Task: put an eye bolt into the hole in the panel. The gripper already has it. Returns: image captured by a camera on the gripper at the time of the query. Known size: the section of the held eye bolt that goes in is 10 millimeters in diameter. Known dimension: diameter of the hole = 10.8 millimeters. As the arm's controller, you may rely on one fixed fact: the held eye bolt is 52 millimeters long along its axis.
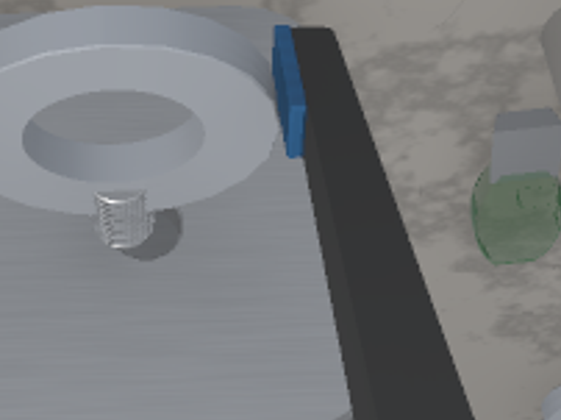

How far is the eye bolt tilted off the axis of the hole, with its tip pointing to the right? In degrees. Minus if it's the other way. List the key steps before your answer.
Tip at (123, 219)
50 mm back along its center line: (103, 34)
If it were straight, that would be at (118, 27)
The difference has a component of 15.2 px to the left
At about 8.1 px/mm, that's 15.2 / 8.1 = 1.9 mm
Its back end leans asin(1.9 / 50) = 2° that way, so its tip points to the right
=> +2
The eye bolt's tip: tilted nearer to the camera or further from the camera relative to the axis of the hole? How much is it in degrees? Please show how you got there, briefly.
Tip at (123, 219)
50 mm back along its center line: (103, 34)
If it were straight, that would be at (118, 27)
The difference has a component of 6.9 px nearer to the camera
At about 6.71 px/mm, that's 6.9 / 6.71 = 1.0 mm
Its back end leans asin(1.0 / 50) = 1° that way, so its tip points further from the camera
=> further, 1°
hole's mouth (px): (145, 223)
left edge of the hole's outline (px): (110, 223)
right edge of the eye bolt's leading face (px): (155, 218)
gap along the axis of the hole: 1.5 mm
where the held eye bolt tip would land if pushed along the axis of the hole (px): (123, 224)
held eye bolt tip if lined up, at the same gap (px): (145, 219)
